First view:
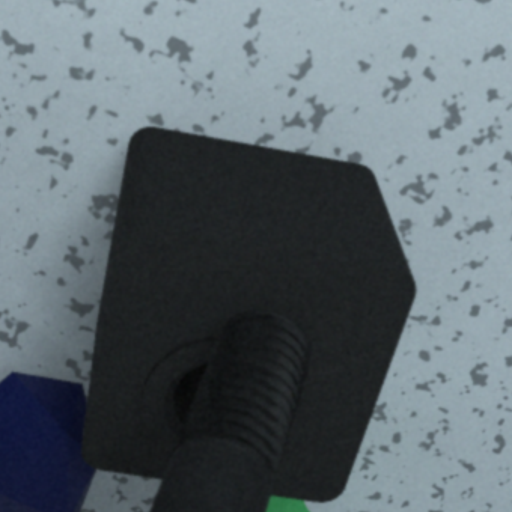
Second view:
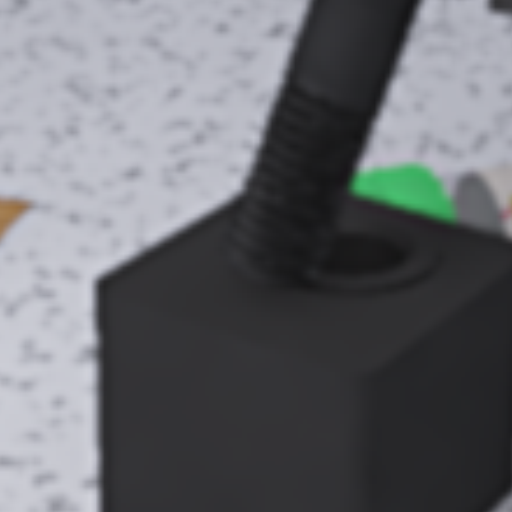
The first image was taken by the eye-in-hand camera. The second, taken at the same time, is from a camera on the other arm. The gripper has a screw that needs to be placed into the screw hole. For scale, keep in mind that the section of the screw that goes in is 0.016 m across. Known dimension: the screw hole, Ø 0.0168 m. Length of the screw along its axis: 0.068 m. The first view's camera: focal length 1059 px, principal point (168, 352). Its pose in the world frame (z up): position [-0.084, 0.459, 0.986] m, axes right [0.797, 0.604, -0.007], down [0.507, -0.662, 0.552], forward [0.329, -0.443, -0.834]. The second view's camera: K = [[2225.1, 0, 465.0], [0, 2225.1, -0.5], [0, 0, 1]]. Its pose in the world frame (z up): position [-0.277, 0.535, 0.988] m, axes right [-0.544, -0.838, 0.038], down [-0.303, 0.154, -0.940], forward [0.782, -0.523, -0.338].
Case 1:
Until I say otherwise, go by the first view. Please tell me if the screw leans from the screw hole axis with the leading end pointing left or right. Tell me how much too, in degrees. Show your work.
Leading end at (266, 344)
30 mm back along its center line: (221, 473)
If it were straight, that would be at (281, 459)
The difference has a component of 60.6 px left
At about 6.95 px/mm, that's 60.6 / 6.95 = 8.7 mm
Its back end leans asin(8.7 / 30) = 17° that way, so its leading end points right
Answer: Right, 17 deg

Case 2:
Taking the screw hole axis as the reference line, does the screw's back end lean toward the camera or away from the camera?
Away

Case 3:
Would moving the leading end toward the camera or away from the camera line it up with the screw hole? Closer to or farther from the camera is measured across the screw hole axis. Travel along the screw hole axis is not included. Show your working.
The first view: leading end at (266, 344), screw hole at (220, 406)
The second view: leading end at (269, 262), screw hole at (351, 246)
Let g be the gap along the axis, d the offset away from the first view's camera, and s the offset to the right in the first view
s ≈ 8.7 mm
In the first view it looks -9.9 mm out along the axis: 0.59 g + 0.8 d - 0.03 s = -9.9
In the second view it looks -2.7 mm out along the axis: 0.9 g + 0.42 d + 0.12 s = -2.7
Solving: g = 2.2 mm, d = -13.7 mm
Answer: Away

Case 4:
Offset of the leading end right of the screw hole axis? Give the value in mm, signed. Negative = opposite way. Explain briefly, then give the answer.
Leading end at (266, 344), screw hole at (220, 406)
Gap along the axis ≈ 2.4 mm
Pushed straight in, it lands at (265, 337)
Its miss has a component of 50.9 px right
Scale that way ≈ 5.83 px/mm
Offset = 50.9 / 5.83 = 8.7 mm
Answer: 8.7
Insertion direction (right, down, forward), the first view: [0.01, -0.55, 0.83]
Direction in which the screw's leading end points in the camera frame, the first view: [0.28, -0.63, 0.72]
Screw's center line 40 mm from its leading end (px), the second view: (357, 23)
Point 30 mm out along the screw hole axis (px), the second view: (355, 65)
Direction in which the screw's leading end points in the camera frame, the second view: [-0.34, 0.89, 0.29]
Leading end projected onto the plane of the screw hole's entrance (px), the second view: (269, 277)

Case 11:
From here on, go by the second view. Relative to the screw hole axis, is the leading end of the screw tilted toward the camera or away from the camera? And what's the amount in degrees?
Toward, 1 deg

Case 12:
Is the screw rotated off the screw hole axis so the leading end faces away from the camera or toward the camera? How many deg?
Toward, 1 deg
